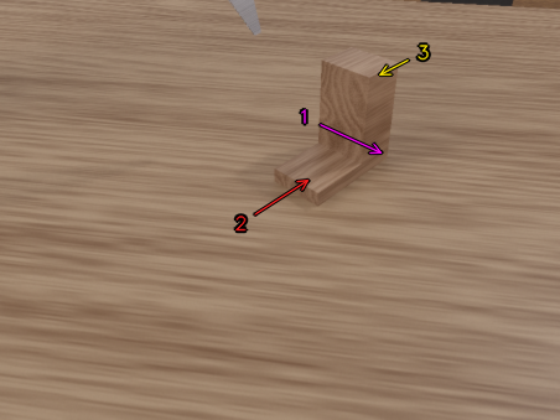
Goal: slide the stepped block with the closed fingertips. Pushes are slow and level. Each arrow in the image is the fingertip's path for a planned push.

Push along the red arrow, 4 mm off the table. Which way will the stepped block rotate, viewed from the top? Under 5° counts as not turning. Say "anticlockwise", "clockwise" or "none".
none
